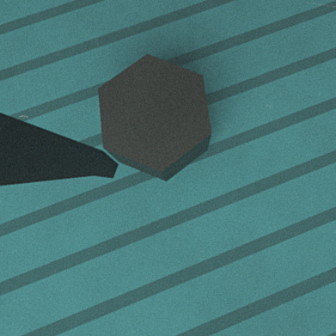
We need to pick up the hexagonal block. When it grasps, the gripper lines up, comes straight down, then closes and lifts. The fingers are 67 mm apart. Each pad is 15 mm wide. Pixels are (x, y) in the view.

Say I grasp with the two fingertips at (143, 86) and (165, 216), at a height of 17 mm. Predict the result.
A finger hits the hexagonal block on the way in.
